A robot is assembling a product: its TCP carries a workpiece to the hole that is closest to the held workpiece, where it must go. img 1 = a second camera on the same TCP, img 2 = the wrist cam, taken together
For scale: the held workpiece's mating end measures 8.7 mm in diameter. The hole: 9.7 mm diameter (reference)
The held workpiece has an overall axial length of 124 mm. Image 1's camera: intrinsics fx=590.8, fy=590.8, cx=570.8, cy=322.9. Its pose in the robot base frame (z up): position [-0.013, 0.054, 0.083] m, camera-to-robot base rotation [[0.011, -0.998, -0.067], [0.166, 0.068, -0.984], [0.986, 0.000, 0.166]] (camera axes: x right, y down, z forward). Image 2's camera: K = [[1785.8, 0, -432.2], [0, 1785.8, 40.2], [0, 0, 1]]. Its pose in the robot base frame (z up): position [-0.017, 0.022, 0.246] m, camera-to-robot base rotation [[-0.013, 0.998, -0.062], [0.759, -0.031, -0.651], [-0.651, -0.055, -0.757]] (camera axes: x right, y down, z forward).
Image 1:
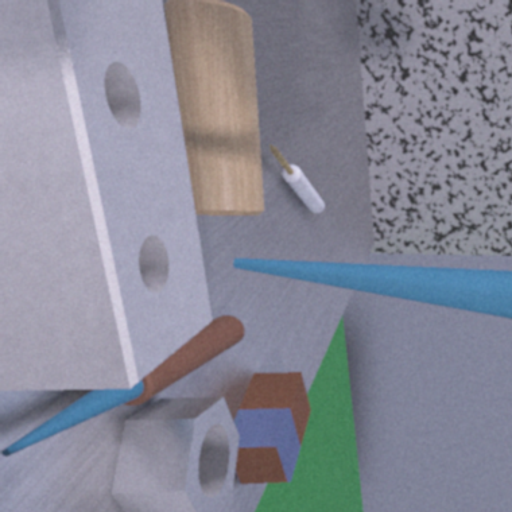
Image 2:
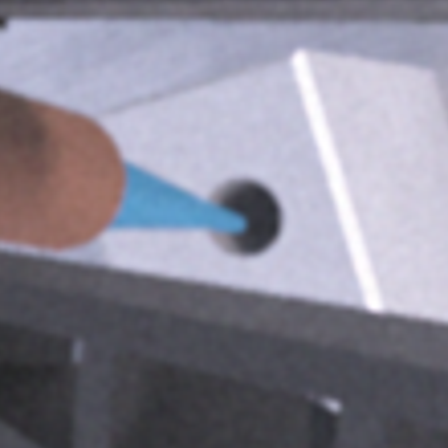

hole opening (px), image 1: (154, 264)
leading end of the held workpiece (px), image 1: (235, 263)
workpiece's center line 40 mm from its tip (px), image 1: (479, 290)
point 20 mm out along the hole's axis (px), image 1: (281, 266)
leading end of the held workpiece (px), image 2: (236, 223)
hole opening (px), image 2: (242, 217)
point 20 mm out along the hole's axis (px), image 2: (177, 220)
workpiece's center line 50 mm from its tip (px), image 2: (49, 178)
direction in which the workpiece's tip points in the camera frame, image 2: [0.63, 0.16, 0.76]
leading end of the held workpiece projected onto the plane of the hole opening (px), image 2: (281, 221)
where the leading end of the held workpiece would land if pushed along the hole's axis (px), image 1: (139, 261)

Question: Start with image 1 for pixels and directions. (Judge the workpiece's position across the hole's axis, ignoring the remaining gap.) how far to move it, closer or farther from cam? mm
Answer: farther, 4.5 mm

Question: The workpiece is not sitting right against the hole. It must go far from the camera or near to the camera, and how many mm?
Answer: Far from the camera, by 4.5 mm.

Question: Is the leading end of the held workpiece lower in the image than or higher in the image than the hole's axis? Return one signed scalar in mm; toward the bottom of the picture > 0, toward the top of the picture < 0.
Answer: -0.4

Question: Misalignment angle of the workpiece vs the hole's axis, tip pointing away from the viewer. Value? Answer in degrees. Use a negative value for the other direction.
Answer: 2

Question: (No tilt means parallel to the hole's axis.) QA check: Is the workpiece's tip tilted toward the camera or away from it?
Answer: The tip is tilted 2° away from the camera.
